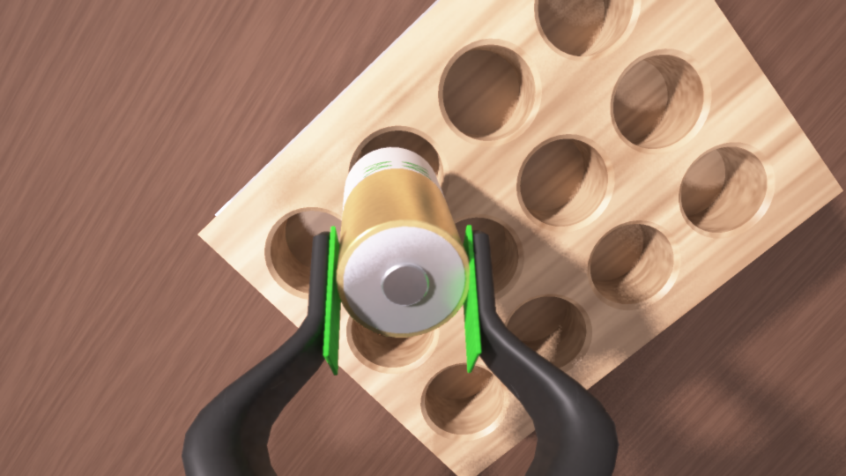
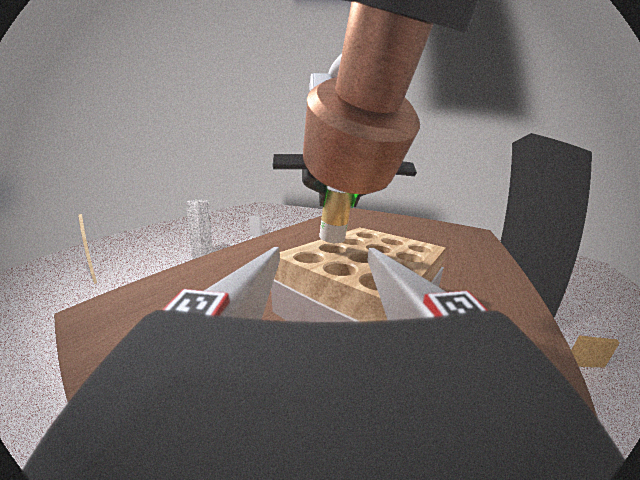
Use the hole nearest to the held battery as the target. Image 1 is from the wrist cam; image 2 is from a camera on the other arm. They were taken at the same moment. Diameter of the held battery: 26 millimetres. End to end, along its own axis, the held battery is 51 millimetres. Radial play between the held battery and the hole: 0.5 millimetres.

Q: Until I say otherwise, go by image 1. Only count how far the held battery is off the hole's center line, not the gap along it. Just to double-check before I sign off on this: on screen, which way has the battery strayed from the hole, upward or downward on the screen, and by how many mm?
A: Downward, 2.5 mm

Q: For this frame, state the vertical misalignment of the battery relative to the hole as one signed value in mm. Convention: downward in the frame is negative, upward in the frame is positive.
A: -2.5 mm

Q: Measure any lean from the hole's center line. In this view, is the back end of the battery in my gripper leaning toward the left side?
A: No

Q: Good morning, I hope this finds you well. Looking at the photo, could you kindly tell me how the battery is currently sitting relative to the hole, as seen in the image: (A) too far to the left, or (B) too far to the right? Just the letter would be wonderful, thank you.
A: A

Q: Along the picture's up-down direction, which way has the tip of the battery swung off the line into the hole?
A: Upward

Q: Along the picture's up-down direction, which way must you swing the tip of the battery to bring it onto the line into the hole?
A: Downward

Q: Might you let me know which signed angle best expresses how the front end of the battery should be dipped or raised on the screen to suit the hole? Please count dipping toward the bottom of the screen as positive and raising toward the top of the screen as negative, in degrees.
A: +9°
